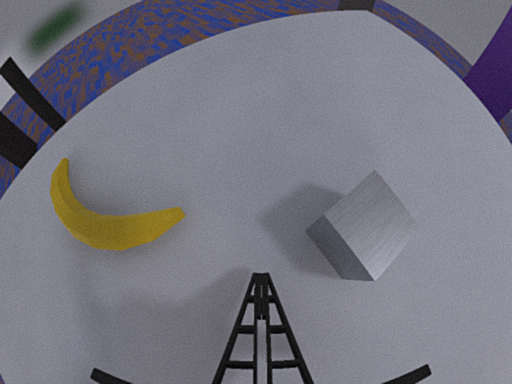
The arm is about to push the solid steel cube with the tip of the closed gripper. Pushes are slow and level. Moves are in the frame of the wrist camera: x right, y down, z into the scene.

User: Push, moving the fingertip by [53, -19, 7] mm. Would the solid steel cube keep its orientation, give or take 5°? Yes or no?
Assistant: Yes
